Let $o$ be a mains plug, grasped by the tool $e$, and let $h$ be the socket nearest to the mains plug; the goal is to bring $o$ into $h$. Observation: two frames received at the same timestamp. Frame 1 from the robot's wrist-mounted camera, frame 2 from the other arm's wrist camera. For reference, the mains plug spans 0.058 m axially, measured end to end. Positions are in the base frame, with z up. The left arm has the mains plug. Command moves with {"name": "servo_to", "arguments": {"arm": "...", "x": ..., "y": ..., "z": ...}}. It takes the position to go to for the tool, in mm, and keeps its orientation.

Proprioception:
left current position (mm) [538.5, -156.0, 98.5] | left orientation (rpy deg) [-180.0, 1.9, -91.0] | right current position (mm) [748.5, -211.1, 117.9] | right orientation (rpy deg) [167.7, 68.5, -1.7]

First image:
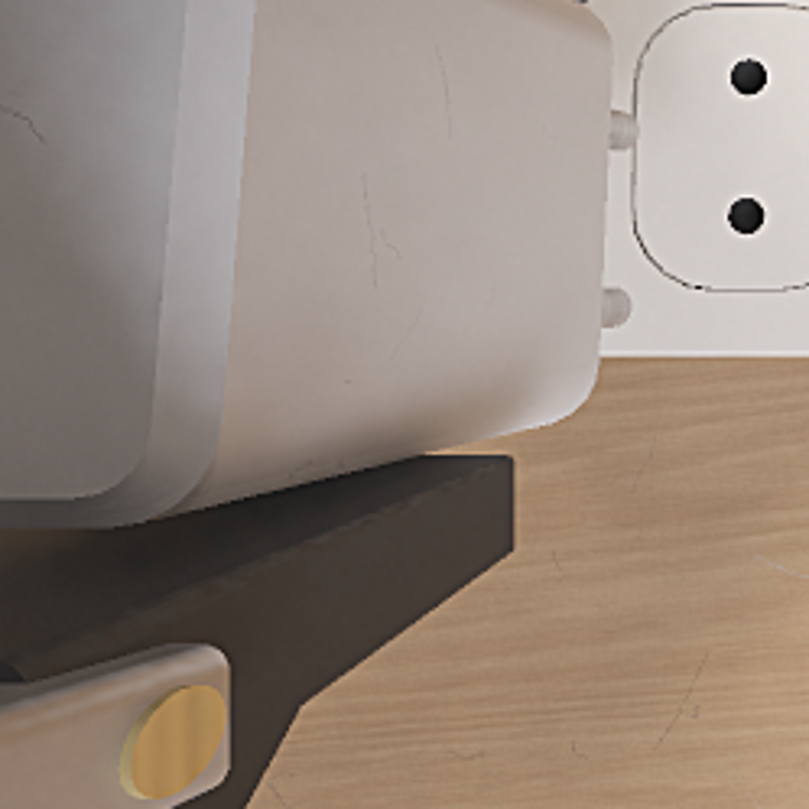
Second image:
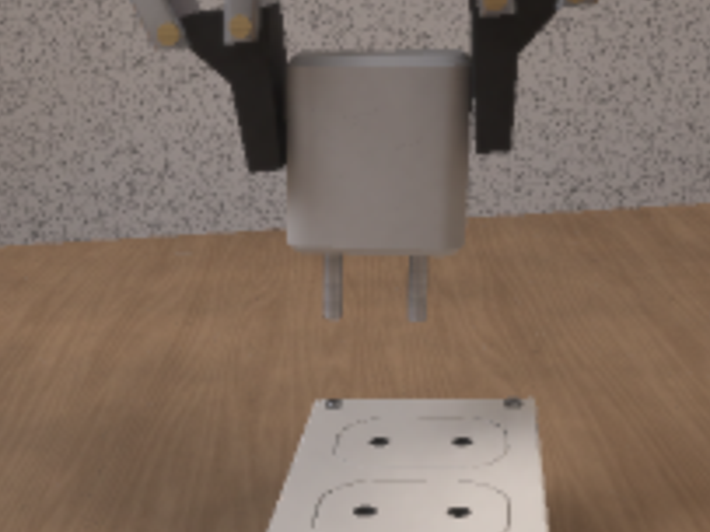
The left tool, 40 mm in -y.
{"name": "servo_to", "arguments": {"arm": "left", "x": 538.5, "y": -196.0, "z": 98.5}}
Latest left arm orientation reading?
[-180.0, 1.9, -91.0]
